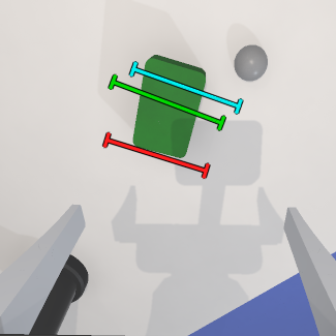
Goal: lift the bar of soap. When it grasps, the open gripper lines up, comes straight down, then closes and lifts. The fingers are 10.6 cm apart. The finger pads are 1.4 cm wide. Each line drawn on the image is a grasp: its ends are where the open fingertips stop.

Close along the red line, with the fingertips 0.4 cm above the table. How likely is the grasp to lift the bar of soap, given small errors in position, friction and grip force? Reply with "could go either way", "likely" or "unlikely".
unlikely
